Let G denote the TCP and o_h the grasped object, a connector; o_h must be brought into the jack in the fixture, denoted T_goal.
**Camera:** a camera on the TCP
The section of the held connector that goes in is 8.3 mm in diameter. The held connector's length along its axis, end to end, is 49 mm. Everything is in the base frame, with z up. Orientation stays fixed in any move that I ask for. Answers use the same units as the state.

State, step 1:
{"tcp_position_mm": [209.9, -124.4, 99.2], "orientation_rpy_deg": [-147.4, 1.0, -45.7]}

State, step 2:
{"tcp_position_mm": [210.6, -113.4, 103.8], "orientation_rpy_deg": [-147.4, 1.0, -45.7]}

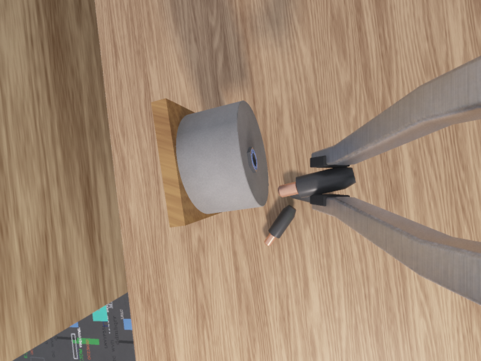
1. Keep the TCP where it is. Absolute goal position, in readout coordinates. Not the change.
[210.6, -113.4, 103.8]

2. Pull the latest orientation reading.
[-147.4, 1.0, -45.7]
